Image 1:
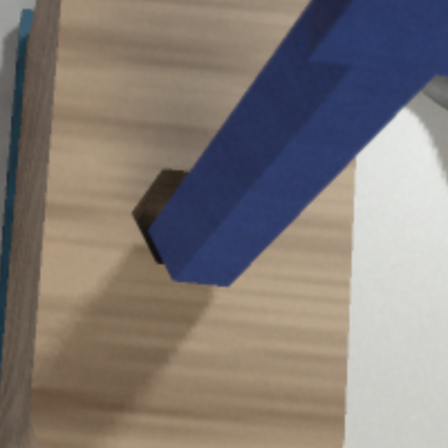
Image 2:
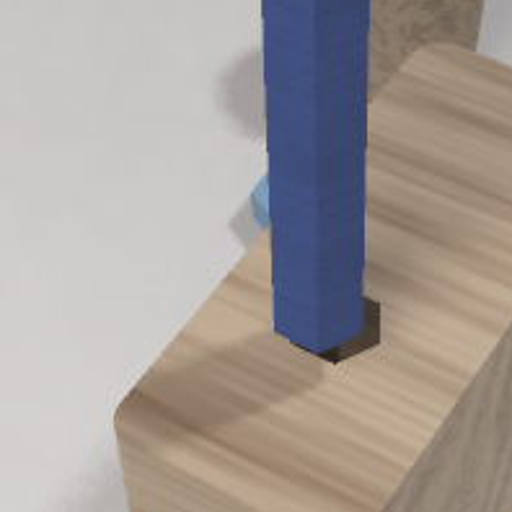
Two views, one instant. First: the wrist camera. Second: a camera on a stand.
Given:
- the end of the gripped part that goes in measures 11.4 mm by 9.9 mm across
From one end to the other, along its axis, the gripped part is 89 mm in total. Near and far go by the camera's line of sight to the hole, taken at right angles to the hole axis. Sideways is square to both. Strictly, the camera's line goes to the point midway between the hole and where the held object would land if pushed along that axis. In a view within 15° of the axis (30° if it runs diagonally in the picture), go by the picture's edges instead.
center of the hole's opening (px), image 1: (188, 218)
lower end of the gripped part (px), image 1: (202, 237)
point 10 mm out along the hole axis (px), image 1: (207, 184)
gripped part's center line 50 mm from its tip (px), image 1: (369, 36)
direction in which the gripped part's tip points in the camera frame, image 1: [-0.10, 0.14, 0.98]
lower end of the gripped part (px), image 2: (318, 314)
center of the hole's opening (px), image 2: (335, 323)
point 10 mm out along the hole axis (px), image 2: (333, 267)
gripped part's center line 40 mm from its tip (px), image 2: (316, 68)
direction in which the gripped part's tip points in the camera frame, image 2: [0.03, 0.66, 0.75]
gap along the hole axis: 6 mm
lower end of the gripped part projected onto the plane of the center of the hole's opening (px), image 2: (320, 349)
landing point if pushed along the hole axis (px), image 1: (190, 257)
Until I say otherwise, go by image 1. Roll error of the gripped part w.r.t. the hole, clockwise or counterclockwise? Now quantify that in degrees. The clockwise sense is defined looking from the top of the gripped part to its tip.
0.0°
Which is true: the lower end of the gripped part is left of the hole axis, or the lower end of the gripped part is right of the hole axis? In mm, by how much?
right, 2 mm
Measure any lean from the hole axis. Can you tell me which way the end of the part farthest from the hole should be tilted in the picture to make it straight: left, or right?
Left
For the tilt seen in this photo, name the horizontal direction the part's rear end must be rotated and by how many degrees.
Left, 3.3°
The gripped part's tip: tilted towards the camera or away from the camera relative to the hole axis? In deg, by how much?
away, 0.7°
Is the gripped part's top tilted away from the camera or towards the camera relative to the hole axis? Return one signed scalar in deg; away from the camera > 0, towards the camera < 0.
-0.7
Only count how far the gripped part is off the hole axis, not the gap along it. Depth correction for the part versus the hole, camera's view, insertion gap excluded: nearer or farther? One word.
farther
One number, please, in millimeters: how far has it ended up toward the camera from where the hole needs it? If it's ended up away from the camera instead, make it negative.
+4 mm
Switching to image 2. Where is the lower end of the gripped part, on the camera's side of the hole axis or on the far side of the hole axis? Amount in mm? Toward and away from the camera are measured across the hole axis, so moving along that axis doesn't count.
camera's side, 4 mm
